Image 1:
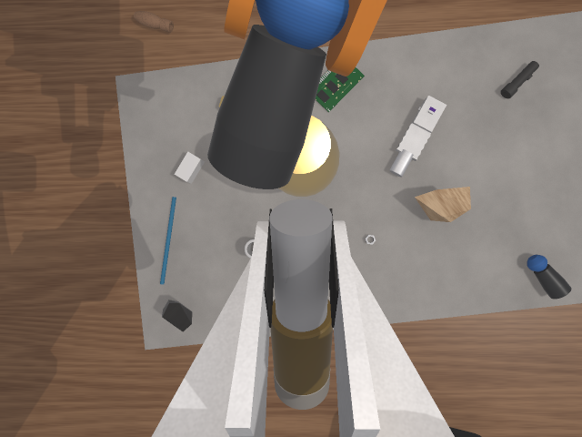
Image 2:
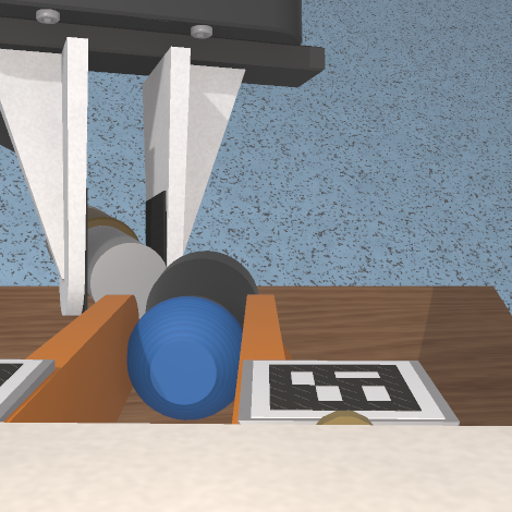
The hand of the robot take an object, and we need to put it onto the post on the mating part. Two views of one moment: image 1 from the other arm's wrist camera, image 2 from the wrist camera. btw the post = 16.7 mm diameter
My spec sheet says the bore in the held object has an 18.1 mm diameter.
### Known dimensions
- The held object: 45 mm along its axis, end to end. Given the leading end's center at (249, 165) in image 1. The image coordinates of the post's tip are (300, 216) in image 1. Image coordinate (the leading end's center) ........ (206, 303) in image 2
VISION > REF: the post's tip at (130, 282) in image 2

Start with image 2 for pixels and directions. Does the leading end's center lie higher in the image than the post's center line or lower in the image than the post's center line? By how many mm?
2.5 mm lower
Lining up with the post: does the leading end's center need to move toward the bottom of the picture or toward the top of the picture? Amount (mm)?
2.5 mm up
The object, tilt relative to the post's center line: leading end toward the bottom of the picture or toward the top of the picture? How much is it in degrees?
1 degree up
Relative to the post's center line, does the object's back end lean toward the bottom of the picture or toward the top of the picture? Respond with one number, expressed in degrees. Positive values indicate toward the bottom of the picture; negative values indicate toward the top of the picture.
1
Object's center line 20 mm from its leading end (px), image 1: (274, 88)
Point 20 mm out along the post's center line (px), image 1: (300, 147)
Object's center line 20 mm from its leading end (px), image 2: (198, 328)
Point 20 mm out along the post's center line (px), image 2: (150, 299)
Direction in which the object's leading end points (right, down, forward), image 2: [0.04, -0.14, 0.99]
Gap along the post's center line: 14.4 mm
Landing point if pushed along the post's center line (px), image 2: (187, 290)
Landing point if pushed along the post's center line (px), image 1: (254, 212)
